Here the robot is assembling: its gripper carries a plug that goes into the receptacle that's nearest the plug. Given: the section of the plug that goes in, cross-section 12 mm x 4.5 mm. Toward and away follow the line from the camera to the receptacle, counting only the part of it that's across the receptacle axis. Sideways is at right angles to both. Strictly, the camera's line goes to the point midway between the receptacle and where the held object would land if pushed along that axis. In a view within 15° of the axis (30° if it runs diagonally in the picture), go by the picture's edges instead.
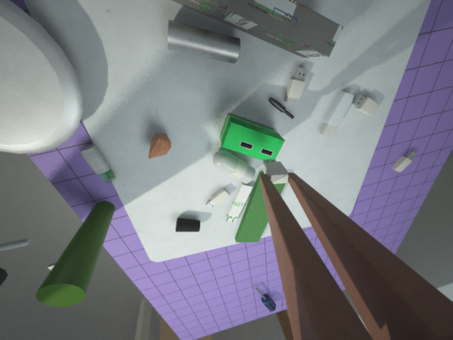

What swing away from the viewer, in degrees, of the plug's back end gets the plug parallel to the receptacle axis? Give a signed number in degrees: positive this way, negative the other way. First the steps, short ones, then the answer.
If it were straight, the plug would be seen about 29° from end-on
It's seen about 29° from end-on
Its back end leans 29 - 29 = 0°
So: 0
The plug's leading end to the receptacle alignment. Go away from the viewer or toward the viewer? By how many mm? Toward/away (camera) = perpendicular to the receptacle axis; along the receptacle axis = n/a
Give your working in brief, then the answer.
Leading end at [268, 161], receptacle at [266, 152]
Gap along the axis ≈ 17.0 mm
Pushed straight in, it lands at [264, 154]
Its miss has a component of 0.9 px away from the viewer
Scale that way ≈ 0.83 px/mm
Offset = 0.9 / 0.83 = 1.1 mm
So: 1.1 mm toward
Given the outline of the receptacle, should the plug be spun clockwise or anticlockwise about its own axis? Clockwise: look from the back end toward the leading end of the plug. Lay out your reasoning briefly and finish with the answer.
Across its leading end, its midline runs from [262, 161] to [274, 160]
Matched to the receptacle, that would run from [263, 159] to [274, 162]
So it's rolled about 23° anticlockwise
So: clockwise
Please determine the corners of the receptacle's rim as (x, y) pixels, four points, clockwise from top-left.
[262, 148], [273, 151], [271, 155], [260, 152]
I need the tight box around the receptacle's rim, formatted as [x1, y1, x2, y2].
[260, 148, 273, 155]
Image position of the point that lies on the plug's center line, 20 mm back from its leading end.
[274, 170]
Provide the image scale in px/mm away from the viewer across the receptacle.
0.8
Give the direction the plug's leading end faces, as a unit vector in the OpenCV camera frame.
[-0.03, -0.45, 0.89]
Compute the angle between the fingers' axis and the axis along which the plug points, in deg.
0
